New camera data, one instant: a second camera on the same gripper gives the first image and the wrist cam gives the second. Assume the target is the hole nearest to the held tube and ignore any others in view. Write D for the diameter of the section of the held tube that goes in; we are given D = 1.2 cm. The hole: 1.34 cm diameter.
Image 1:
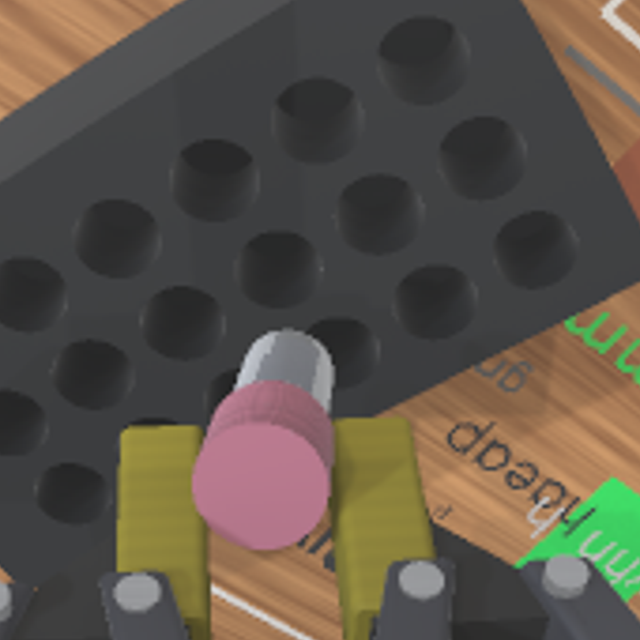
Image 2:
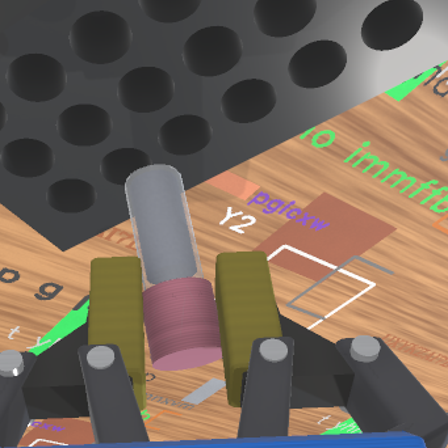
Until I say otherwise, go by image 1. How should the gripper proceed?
Tilt the held tube's back end 5 degrees right and 15 degrees to the far side, pivoting on its tip. Shift the held tube 1.1 mm left. Then slide it straight in.
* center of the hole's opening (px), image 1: (278, 270)
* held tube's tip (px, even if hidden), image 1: (288, 371)
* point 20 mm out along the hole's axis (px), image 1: (280, 337)
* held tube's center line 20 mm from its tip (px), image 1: (276, 422)
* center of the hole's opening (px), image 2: (145, 90)
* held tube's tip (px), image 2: (152, 178)
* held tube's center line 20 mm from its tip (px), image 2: (170, 265)
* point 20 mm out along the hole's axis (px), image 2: (153, 151)
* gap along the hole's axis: 28.0 mm
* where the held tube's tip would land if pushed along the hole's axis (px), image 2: (141, 89)
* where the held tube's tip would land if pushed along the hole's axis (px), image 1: (285, 272)
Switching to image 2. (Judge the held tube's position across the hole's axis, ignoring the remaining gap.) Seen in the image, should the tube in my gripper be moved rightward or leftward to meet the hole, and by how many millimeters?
Rightward, 1.0 mm
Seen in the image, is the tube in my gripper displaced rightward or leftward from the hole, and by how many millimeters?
Leftward, 1.0 mm
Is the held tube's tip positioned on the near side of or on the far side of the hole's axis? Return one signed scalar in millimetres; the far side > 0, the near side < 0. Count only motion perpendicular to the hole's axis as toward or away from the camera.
-0.5
